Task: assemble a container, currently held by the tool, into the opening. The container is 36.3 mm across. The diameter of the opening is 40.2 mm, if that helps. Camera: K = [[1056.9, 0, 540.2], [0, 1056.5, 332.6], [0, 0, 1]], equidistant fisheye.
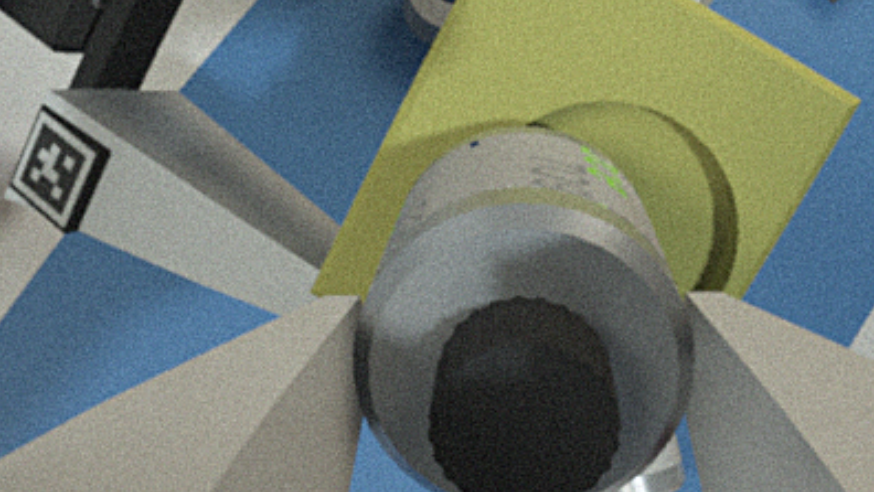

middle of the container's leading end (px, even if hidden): [522, 248]
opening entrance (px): [604, 236]
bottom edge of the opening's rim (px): [601, 362]
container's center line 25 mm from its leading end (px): [523, 311]
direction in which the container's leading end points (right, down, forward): [-0.02, -0.38, 0.93]
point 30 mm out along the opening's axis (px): [616, 298]
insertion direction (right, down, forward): [0.01, -0.34, 0.94]
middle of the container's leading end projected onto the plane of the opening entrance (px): [523, 238]
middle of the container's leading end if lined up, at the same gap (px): [606, 246]

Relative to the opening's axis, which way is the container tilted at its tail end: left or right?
right

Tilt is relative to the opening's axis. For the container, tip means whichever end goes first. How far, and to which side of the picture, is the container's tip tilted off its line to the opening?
2° to the left

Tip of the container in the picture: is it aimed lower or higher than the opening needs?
higher

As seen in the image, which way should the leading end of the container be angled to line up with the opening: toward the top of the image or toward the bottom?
bottom
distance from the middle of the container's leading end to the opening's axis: 11.9 mm
